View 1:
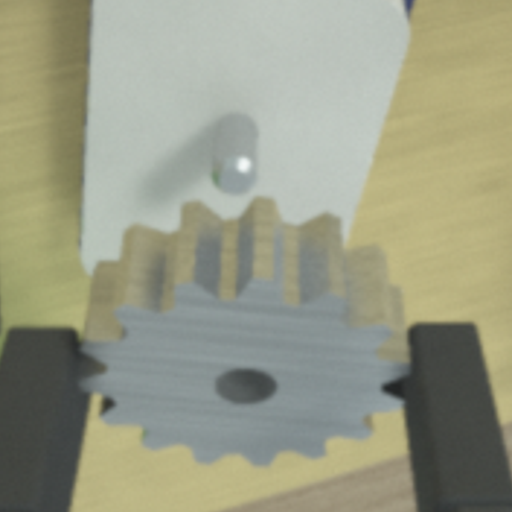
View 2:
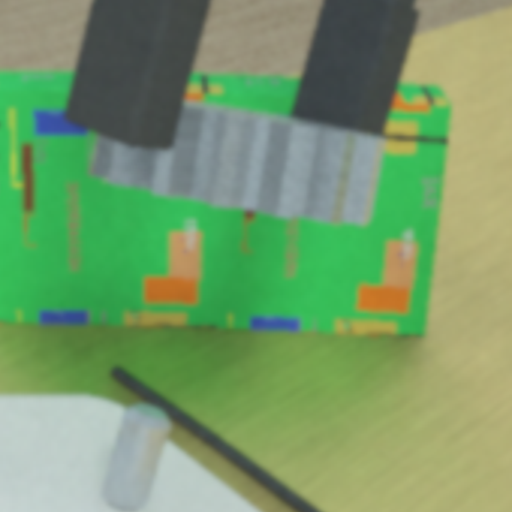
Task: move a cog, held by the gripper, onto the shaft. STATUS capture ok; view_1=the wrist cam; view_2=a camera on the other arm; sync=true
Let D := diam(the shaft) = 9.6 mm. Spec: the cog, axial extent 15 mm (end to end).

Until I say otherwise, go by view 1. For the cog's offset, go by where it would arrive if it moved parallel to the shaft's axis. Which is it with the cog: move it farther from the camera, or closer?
Move it farther from the camera, 7.0 mm.

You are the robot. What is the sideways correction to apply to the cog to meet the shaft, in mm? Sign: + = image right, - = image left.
-3.3 mm

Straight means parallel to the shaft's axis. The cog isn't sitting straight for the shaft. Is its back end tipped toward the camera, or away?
Away

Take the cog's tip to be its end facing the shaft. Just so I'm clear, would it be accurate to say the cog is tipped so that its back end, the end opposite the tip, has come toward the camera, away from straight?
No
